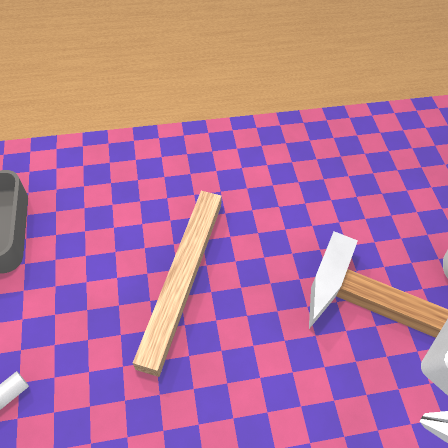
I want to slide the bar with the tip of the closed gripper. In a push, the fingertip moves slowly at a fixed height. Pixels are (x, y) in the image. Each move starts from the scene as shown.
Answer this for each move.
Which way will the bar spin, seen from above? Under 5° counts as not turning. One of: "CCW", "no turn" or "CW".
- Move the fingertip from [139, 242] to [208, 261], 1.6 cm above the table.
CW
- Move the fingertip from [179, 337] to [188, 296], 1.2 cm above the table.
no turn
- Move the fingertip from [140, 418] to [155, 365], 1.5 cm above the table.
no turn
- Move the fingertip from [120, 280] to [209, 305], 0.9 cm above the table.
CCW
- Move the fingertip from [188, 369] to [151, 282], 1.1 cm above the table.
CW
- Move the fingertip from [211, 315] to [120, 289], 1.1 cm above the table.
CW
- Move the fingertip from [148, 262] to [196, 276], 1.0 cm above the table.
CW
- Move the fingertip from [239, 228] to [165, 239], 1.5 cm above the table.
CCW
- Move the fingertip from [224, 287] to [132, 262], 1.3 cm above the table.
CW
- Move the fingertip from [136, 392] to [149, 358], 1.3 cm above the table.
no turn
